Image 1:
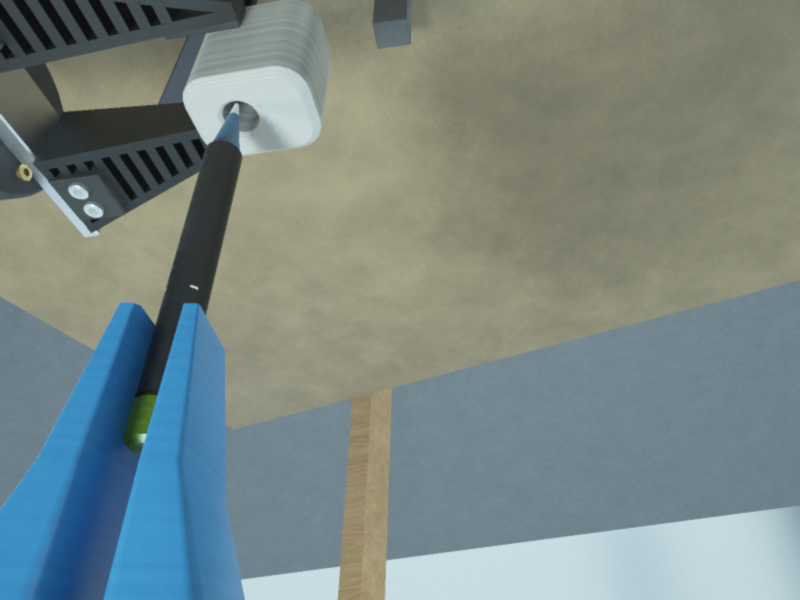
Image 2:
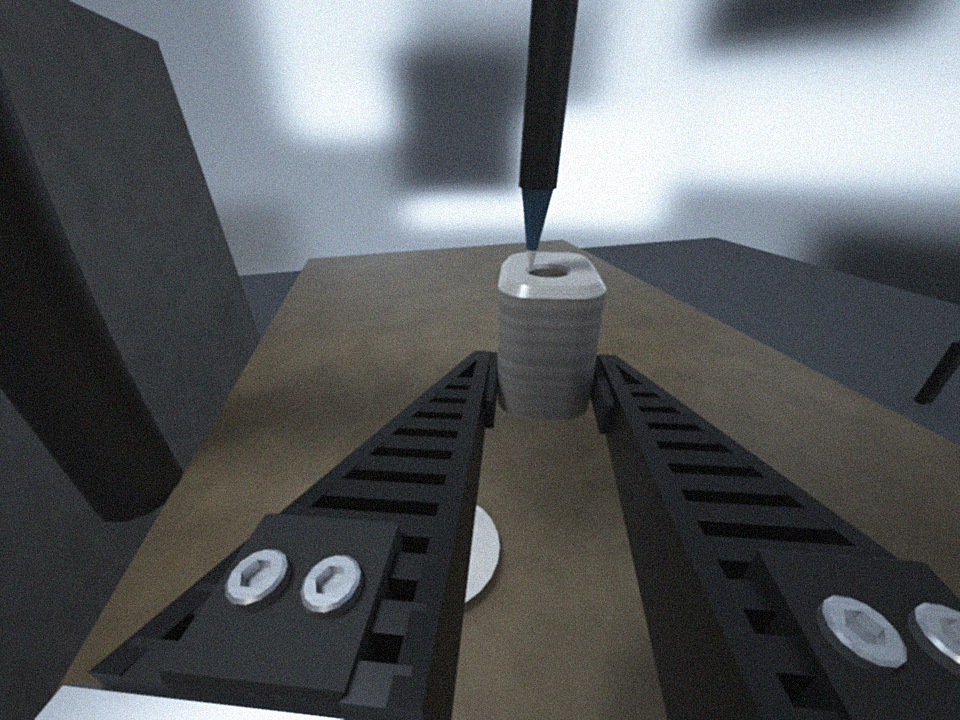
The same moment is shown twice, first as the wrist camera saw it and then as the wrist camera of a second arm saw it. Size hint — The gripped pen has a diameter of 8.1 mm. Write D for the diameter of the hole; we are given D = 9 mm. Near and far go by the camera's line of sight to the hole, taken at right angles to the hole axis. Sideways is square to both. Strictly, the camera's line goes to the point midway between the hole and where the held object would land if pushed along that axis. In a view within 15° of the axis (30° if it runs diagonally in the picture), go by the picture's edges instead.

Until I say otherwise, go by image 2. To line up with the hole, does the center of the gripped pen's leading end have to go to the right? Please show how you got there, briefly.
Leading end at [530, 268], hole at [548, 270]
Gap along the axis ≈ 0.2 mm
Pushed straight in, it lands at [530, 269]
Its miss has a component of 18.1 px to the left
Scale that way ≈ 4.37 px/mm
Offset = 18.1 / 4.37 = 4.1 mm
Answer: Yes
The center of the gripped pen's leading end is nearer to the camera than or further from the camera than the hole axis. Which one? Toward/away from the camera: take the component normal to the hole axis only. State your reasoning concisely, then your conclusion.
Image 2: leading end at [530, 268], hole at [548, 270]
Image 1: leading end at [236, 104], hole at [240, 119]
Let g be the gap along the axis, d the offset away from image 2's camera, and s the offset to the right in image 2
s ≈ -4.1 mm
In image 2 it looks 0.3 mm out along the axis: 0.96 g + 0.28 d + 0.01 s = 0.3
In image 1 it looks -1.6 mm across the axis (right is positive): 0.85 d + 0.52 s = -1.6
Solving: g = 0.2 mm, d = 0.6 mm
Answer: Further
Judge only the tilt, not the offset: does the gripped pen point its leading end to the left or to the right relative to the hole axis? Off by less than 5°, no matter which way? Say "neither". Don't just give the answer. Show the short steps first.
Leading end at [530, 268]
30 mm back along its center line: [544, 115]
If it were straight, that would be at [537, 115]
The difference has a component of 7.2 px to the right
At about 5.24 px/mm, that's 7.2 / 5.24 = 1.4 mm
Its rear end leans asin(1.4 / 30) = 3° that way, so its leading end points to the left
Answer: neither
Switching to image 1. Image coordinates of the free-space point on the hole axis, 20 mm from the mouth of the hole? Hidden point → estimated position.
[225, 173]
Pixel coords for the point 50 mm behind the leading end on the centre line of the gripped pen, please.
[193, 271]
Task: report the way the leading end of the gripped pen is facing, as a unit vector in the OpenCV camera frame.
[0.01, -0.82, 0.57]
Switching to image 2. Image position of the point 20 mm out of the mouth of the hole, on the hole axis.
[554, 173]
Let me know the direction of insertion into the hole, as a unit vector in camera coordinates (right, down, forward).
[0.01, 0.87, 0.49]
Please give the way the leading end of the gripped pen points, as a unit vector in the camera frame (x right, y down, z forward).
[-0.03, 0.87, 0.50]
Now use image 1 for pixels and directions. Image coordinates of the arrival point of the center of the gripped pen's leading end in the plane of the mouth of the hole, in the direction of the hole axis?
[237, 104]
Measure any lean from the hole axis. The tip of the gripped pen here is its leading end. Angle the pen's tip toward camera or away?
away
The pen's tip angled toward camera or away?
toward
